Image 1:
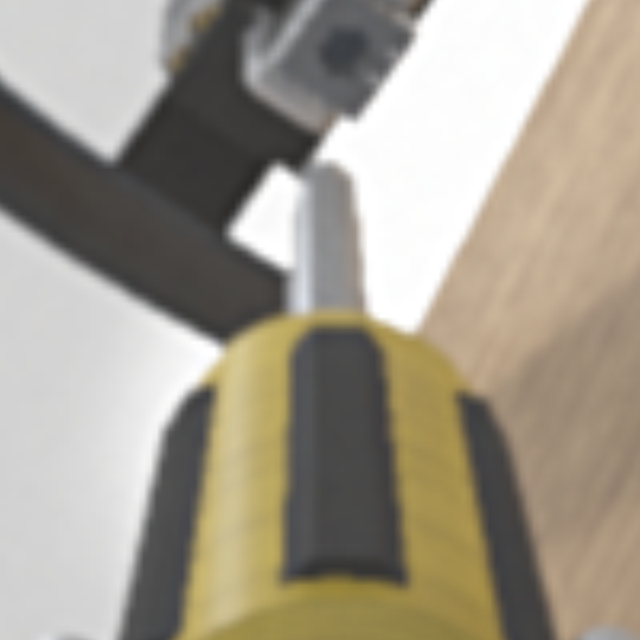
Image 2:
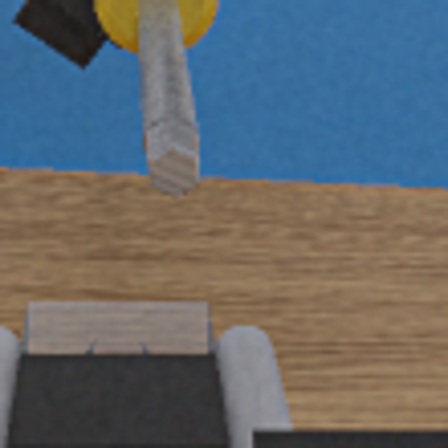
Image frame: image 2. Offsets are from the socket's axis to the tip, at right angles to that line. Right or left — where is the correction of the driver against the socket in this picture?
Left
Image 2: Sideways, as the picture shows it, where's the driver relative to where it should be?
Too far right
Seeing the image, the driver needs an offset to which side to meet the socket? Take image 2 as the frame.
The left
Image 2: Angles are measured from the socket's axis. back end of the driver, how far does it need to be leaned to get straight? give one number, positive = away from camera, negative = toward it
+3.1°
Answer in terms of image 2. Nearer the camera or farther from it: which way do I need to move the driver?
Farther from it.
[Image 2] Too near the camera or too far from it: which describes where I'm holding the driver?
Too near the camera.
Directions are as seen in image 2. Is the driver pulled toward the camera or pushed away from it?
pulled
